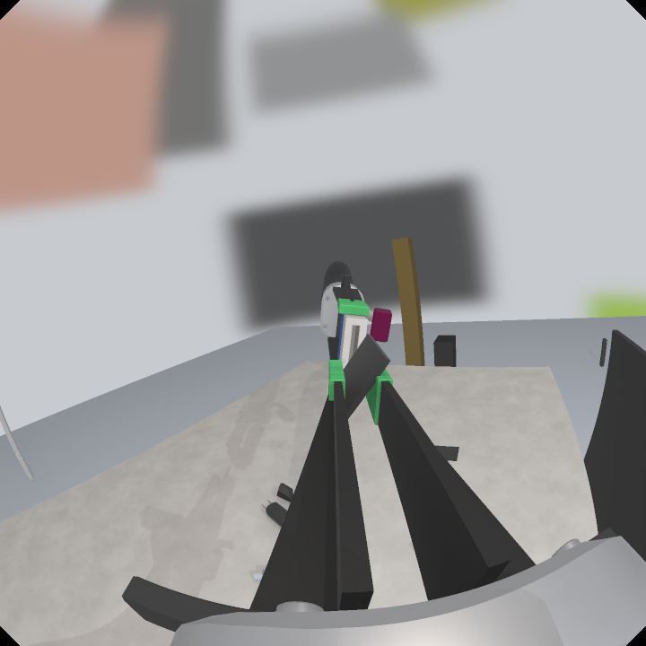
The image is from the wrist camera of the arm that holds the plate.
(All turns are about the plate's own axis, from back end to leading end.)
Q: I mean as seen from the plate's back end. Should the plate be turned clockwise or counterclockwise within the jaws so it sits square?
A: Counterclockwise
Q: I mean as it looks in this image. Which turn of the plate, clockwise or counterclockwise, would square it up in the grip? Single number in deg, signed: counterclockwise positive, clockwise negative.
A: 31.9
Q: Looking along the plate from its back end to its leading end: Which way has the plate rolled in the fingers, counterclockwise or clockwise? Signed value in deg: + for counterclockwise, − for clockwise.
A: -31.9
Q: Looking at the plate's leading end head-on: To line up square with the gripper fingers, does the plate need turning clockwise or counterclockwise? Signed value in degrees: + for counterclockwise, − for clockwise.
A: -31.9
